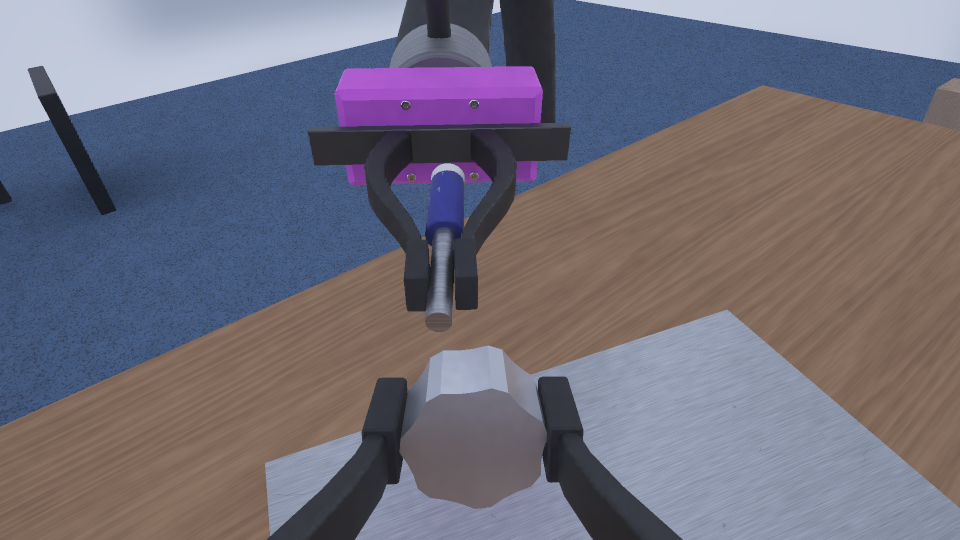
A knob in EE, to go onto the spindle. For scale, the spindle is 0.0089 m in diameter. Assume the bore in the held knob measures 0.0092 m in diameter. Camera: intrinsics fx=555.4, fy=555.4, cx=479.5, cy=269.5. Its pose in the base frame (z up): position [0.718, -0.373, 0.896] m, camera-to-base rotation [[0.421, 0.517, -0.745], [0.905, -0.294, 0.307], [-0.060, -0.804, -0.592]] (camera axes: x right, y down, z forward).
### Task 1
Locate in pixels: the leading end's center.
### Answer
(473, 401)
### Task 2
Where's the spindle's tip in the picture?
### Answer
(438, 322)
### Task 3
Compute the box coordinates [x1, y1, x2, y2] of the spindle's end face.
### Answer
[425, 312, 452, 332]
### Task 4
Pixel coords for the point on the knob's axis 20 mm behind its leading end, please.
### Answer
(474, 450)
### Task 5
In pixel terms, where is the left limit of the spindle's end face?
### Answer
(425, 322)
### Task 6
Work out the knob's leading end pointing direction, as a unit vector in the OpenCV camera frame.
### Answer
[-0.03, -0.37, 0.93]
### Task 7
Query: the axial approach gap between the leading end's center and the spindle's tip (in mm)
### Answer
36.9 mm
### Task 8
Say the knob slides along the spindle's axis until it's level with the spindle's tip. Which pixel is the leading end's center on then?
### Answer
(472, 309)
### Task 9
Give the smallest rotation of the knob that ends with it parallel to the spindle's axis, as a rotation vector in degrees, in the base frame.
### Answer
[7, 15, -2]
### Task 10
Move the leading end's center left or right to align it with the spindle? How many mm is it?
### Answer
left, 10.9 mm
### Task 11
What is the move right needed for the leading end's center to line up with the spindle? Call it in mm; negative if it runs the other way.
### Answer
-10.9
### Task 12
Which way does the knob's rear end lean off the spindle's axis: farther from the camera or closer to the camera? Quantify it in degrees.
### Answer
closer, 16.6°
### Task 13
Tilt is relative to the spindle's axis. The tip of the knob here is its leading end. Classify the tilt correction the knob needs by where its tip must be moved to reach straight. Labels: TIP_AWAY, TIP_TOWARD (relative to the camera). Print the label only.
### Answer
TIP_TOWARD
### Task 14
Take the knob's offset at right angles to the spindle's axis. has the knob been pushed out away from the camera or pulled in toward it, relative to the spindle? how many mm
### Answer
pulled in toward the camera, 5.9 mm
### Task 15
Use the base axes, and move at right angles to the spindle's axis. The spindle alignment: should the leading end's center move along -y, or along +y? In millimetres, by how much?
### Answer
-y, 10.5 mm
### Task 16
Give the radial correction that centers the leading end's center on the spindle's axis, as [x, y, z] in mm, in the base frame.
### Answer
[-4.9, -10.5, -4.7]
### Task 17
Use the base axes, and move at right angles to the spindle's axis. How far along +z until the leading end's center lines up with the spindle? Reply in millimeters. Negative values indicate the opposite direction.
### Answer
-4.7
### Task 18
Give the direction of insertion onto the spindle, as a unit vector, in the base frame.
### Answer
[-0.91, 0.41, 0.03]
